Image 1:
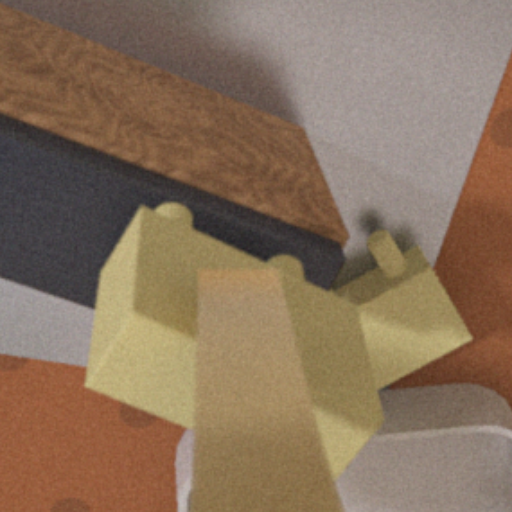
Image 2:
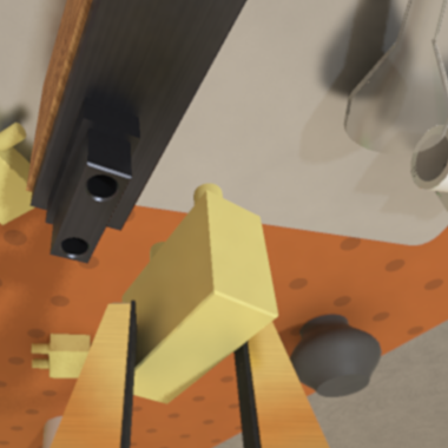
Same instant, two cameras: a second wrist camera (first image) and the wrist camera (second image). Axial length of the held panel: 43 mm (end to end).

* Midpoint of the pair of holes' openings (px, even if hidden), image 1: [216, 362]
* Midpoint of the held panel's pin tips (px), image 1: [228, 244]
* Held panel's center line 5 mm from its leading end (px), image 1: [229, 260]
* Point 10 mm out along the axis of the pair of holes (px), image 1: [220, 394]
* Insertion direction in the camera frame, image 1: [-0.10, -0.38, 0.92]
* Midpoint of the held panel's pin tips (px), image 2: [183, 223]
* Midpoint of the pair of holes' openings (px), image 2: [87, 219]
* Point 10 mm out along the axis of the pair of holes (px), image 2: [86, 247]
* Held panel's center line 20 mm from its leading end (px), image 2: [185, 278]
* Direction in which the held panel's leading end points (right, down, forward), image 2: [0.01, -0.76, 0.65]
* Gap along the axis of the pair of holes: 0.5 mm
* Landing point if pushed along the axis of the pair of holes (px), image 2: [183, 221]
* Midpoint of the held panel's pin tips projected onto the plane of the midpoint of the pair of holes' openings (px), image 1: [228, 243]
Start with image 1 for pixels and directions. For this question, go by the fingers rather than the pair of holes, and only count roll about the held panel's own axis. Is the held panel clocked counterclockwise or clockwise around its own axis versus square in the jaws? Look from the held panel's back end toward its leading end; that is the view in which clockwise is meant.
Clockwise
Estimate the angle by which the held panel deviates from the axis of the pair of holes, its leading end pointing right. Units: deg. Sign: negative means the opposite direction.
4
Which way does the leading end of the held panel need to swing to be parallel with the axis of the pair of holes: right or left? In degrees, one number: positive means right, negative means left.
-4
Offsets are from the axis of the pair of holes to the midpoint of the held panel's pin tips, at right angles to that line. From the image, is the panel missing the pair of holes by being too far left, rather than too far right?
No
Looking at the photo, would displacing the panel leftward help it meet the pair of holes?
Yes
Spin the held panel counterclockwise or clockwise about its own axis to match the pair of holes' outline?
Counterclockwise
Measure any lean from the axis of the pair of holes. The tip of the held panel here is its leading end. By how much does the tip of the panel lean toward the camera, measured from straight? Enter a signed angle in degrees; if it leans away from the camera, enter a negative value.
4°
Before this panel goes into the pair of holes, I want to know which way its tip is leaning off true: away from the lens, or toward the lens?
Toward the lens
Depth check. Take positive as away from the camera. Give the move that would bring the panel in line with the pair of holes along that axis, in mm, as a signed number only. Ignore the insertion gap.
+25.1
